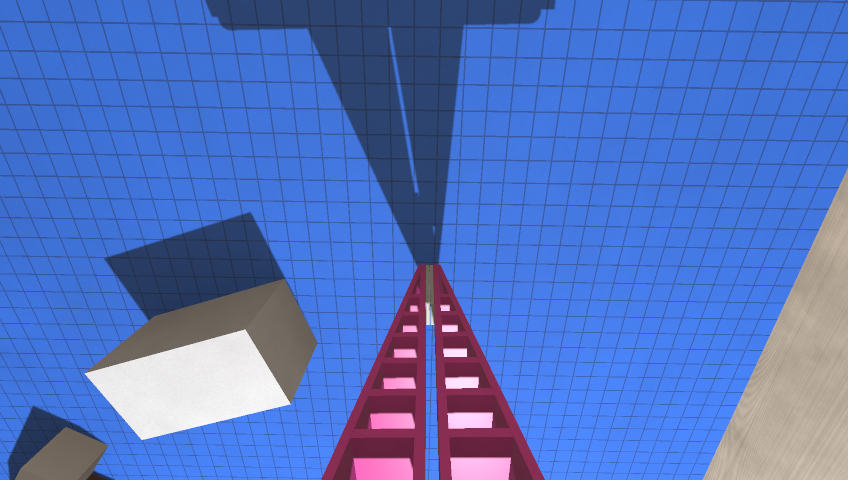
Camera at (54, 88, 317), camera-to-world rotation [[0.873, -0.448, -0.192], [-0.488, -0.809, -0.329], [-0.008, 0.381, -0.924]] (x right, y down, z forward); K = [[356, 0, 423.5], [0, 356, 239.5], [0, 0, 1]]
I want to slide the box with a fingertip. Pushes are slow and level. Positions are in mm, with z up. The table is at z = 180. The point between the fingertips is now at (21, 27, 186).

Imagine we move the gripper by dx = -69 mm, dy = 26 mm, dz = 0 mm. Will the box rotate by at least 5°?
Yes

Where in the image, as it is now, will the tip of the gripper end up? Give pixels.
(259, 296)
